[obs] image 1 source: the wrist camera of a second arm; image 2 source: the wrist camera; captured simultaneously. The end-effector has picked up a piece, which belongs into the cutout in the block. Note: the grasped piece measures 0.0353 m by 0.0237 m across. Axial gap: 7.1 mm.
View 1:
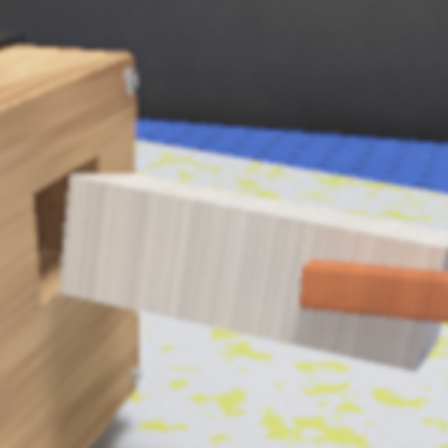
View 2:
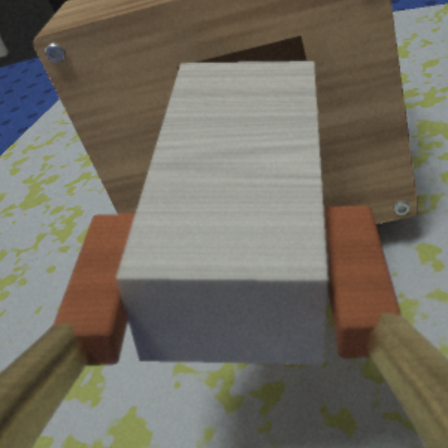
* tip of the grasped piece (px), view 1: (100, 230)
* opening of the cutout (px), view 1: (71, 227)
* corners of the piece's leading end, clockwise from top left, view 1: (70, 175), (137, 174), (125, 276), (59, 292)
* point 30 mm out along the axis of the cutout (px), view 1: (198, 241)
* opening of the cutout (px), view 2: (249, 90)
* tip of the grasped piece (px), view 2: (249, 101)
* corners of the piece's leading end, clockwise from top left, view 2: (180, 63), (313, 61), (311, 136), (190, 137)
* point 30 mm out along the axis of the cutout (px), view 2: (247, 143)
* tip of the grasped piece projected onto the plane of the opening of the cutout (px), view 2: (249, 89)
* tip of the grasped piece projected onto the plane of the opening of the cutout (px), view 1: (71, 227)

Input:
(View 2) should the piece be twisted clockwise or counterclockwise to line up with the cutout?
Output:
counterclockwise

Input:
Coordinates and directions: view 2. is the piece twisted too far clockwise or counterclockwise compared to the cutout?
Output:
clockwise

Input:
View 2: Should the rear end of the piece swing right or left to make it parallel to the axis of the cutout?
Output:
right

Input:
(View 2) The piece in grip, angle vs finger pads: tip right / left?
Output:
right

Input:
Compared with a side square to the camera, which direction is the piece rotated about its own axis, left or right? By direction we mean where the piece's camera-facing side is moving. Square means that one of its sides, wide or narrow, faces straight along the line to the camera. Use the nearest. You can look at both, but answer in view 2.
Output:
left

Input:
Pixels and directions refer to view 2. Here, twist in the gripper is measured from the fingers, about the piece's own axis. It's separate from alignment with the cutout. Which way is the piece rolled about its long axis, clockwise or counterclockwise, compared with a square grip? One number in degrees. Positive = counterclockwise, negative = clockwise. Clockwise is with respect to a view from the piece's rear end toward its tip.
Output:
0

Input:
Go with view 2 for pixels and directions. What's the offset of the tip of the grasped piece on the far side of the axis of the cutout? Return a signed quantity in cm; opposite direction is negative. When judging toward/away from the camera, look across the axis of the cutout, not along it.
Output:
-0.01

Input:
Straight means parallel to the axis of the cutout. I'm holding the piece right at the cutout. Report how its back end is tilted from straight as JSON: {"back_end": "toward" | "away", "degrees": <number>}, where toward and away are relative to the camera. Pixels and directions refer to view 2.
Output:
{"back_end": "away", "degrees": 5}

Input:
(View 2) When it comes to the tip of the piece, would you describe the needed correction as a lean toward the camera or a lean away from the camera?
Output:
Away

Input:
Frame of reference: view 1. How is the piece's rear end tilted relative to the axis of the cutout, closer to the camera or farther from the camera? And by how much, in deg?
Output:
2° closer

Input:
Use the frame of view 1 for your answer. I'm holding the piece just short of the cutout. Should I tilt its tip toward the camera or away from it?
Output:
Toward the camera.
